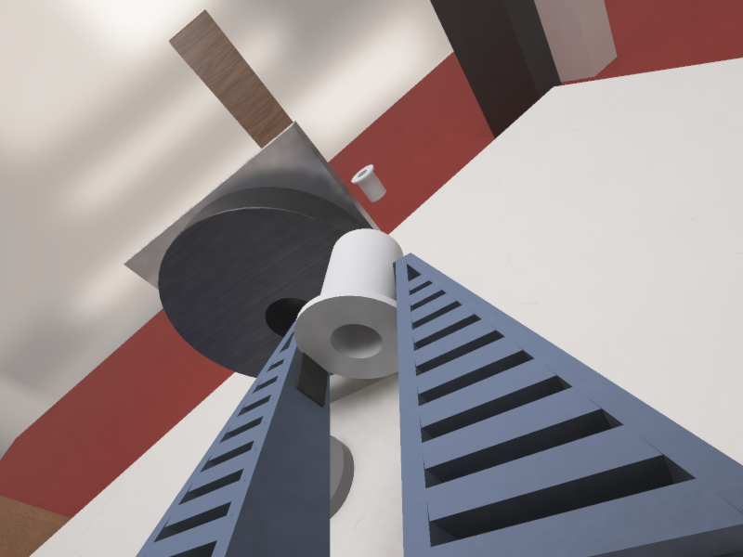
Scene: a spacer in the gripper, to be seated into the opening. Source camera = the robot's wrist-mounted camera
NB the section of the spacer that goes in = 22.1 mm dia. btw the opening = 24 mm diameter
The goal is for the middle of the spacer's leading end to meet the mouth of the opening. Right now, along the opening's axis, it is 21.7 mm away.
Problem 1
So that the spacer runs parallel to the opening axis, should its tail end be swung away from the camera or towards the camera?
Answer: towards
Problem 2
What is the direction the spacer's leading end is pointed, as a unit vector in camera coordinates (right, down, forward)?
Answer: [0.07, -0.64, 0.76]
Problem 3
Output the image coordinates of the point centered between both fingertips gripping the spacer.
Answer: (360, 298)
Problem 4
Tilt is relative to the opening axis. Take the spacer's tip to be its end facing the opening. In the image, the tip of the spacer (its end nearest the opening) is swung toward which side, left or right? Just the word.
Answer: right
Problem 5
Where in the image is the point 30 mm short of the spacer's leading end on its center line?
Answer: (357, 334)
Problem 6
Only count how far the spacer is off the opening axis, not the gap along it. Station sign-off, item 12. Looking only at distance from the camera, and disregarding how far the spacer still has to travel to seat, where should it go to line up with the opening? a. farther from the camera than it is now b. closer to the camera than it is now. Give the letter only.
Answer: a
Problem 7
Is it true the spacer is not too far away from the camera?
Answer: Yes
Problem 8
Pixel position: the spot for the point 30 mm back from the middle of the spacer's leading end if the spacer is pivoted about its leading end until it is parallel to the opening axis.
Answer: (369, 328)
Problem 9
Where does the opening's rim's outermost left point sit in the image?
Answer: (265, 316)
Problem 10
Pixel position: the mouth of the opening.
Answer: (293, 319)
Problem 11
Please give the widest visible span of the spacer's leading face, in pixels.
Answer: 72 px
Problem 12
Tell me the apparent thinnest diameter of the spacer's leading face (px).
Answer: 57 px
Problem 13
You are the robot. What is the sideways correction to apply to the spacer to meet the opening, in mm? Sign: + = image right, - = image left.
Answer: -23.1 mm
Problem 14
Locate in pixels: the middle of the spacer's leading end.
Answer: (367, 259)
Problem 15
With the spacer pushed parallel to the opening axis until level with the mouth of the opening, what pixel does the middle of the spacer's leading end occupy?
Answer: (366, 226)
